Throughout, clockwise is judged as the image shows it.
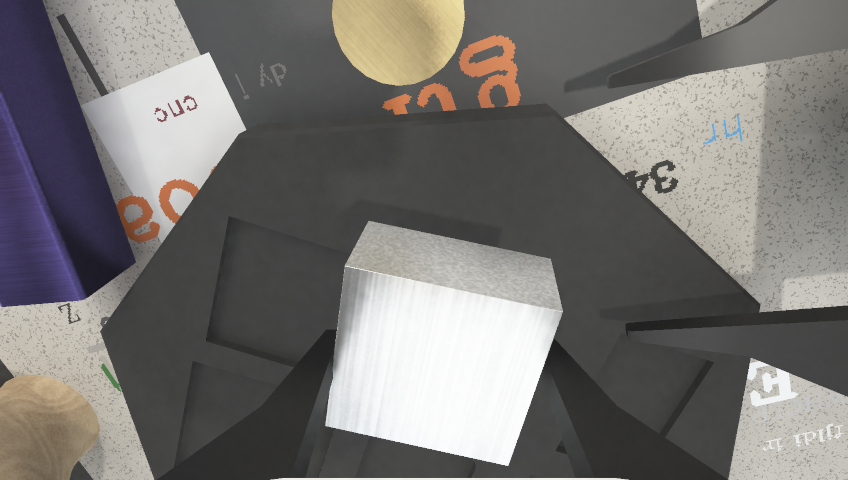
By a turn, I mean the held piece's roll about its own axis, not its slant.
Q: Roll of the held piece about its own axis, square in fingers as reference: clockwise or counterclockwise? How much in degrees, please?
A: 10 deg clockwise
